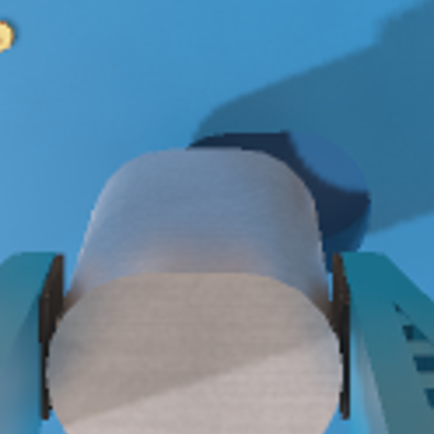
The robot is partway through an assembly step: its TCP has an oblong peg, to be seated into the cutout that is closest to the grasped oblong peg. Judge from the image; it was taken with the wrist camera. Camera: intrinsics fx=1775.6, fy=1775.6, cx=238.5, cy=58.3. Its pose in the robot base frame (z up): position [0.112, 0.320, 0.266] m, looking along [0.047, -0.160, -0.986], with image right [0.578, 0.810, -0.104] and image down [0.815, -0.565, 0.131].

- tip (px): (205, 226)
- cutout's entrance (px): (263, 207)
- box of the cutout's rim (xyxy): [157, 132, 369, 282]
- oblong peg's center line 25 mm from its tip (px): (201, 286)
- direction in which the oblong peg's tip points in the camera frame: [0.00, -0.16, 0.99]
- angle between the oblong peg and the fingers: 0 deg
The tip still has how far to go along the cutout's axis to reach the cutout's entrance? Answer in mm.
Can't tell exactly from nearly end-on: probably 8 to 32 mm. A look from the side would settle it.
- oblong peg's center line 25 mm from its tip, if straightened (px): (176, 279)
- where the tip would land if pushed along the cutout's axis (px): (217, 204)
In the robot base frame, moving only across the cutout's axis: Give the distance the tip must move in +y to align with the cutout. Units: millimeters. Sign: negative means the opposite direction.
5
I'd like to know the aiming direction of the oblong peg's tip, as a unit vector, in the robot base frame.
[-0.08, -0.07, -0.99]
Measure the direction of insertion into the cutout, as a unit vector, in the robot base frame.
[0.00, 0.00, -1.00]
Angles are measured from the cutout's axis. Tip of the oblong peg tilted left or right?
Left
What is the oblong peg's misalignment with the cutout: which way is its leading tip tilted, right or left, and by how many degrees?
Left, 6 degrees
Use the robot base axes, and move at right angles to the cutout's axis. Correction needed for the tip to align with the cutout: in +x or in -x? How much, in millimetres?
4 mm +x
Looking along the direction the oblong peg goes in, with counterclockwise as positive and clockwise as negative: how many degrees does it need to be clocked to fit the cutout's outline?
2°
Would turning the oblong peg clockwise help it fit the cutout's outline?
No.
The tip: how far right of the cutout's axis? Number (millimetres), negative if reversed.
-6
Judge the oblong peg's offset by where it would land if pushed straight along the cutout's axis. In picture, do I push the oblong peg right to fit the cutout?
Yes
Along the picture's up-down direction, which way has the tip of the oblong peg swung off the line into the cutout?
Upward
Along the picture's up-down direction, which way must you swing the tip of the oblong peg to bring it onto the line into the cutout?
Downward
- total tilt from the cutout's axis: 6 deg
